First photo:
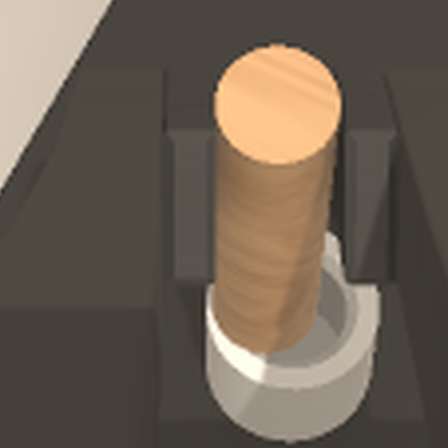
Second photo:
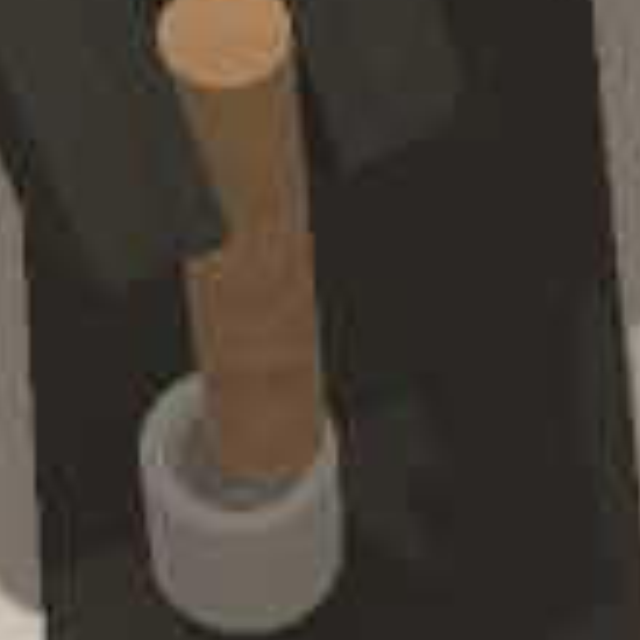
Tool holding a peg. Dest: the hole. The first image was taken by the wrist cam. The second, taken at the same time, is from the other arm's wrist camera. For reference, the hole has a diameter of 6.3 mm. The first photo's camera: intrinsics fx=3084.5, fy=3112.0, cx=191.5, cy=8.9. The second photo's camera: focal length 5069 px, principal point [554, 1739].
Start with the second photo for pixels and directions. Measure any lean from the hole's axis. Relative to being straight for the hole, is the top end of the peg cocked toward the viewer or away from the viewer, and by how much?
Away from the viewer, 1.9°
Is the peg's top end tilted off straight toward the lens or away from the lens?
Away from the lens, 1.9 degrees.
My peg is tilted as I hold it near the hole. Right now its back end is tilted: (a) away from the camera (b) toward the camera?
a
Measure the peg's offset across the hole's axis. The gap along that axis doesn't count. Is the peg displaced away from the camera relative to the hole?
Yes
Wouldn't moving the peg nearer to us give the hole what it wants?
Yes
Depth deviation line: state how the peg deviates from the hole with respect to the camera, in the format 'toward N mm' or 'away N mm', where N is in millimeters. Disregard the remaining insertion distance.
away 1 mm
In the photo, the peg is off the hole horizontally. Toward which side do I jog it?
The left side
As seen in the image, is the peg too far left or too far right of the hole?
Too far right
